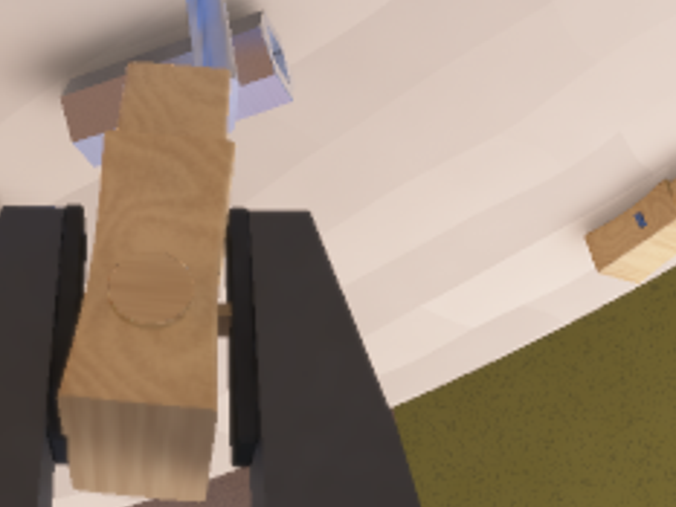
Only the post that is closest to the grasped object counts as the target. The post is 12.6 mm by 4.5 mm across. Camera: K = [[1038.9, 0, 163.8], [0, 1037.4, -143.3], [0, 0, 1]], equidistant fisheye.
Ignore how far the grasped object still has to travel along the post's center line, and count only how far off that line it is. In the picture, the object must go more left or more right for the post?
More right
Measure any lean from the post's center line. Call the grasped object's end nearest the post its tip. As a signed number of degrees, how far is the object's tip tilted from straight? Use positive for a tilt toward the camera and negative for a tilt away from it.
-4°
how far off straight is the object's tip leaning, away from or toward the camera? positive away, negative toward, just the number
+4°
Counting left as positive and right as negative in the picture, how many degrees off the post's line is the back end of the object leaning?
9°
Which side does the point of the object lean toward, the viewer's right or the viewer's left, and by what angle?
The viewer's right, 9°
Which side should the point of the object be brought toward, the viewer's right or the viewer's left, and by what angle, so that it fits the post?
The viewer's left, 9°
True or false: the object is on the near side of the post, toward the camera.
True
